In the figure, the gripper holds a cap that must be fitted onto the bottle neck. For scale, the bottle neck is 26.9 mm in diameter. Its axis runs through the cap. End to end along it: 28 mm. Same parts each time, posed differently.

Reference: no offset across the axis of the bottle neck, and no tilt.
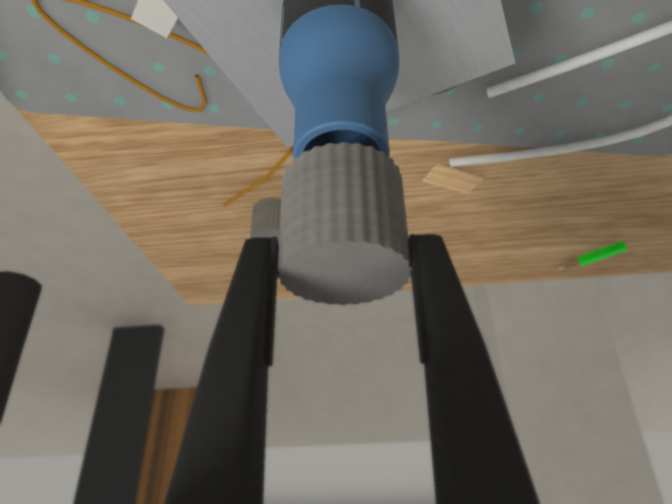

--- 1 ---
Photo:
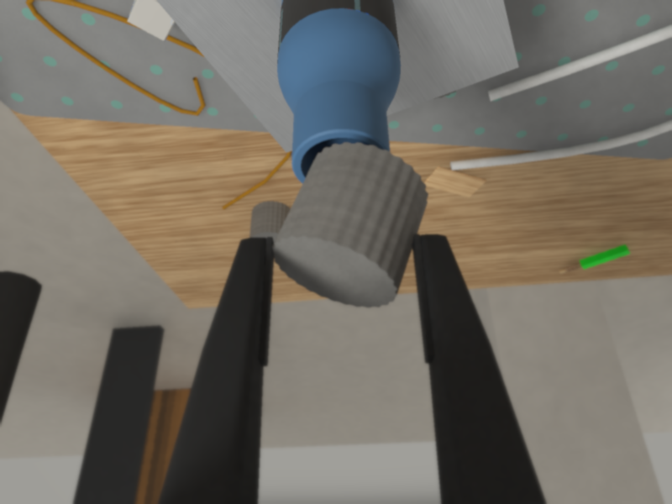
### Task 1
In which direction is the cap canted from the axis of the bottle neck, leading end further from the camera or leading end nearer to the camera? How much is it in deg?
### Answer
Nearer, 1 degree
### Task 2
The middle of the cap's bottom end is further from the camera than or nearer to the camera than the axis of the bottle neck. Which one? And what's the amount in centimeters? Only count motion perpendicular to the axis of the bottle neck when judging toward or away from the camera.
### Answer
Further, 0.14 cm

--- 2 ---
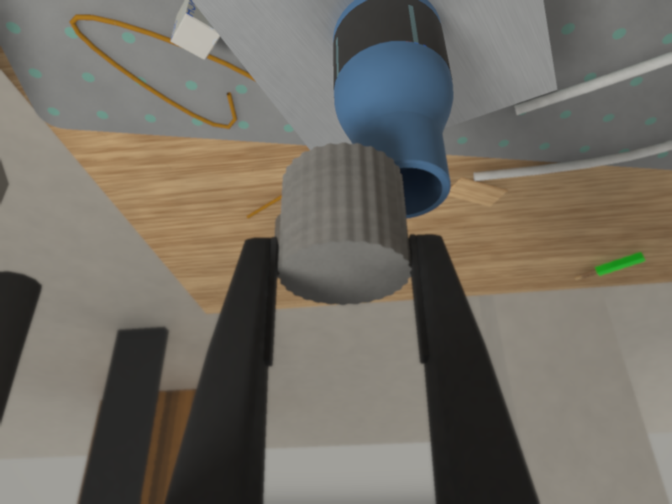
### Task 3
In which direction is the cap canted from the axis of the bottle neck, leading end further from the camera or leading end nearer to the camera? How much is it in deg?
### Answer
0 degrees
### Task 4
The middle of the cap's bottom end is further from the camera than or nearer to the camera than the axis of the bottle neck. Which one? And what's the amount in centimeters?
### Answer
Nearer, 0.89 cm

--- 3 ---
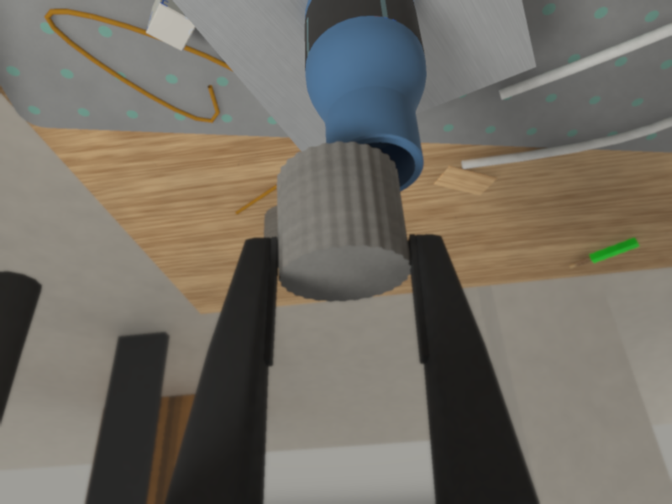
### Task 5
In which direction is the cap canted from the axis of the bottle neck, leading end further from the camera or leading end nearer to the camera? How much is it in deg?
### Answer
Nearer, 4 degrees
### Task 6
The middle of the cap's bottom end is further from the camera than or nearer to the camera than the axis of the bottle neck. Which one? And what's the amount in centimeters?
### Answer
Nearer, 0.37 cm

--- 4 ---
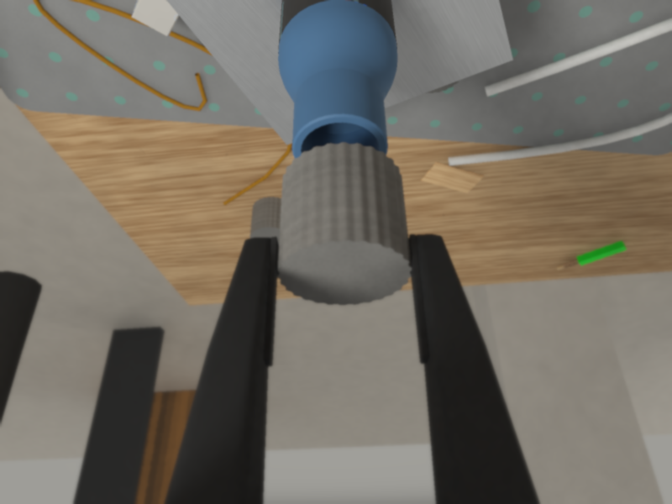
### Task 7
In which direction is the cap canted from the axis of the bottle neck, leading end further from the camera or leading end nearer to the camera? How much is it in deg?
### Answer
0 degrees
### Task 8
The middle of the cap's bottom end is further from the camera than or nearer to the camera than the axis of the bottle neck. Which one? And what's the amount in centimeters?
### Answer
Further, 0.03 cm
